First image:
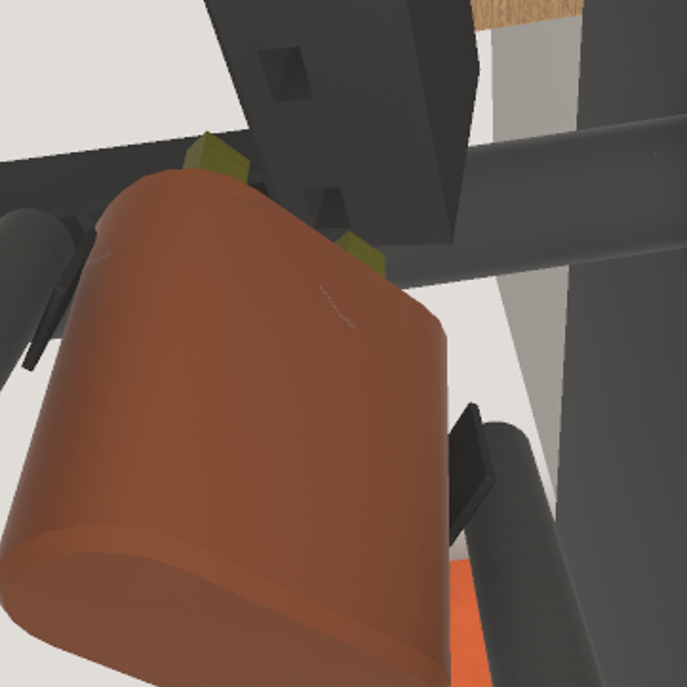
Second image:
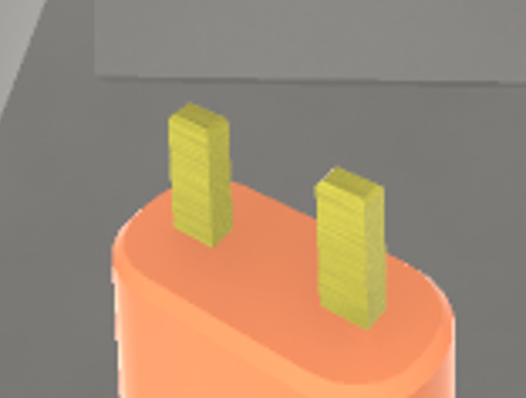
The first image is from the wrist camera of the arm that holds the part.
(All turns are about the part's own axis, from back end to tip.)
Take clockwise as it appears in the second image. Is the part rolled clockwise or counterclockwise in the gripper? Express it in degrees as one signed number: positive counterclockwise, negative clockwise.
+16
